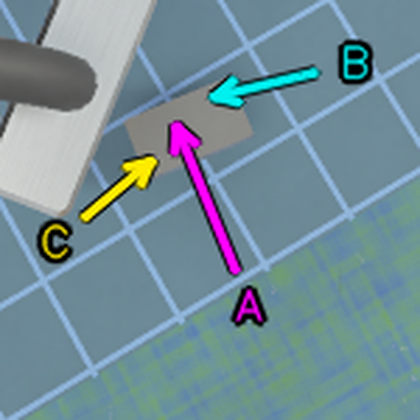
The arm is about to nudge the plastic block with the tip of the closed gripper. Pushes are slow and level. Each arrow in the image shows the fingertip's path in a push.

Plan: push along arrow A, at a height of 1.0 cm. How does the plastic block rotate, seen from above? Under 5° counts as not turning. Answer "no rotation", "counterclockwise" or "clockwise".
clockwise
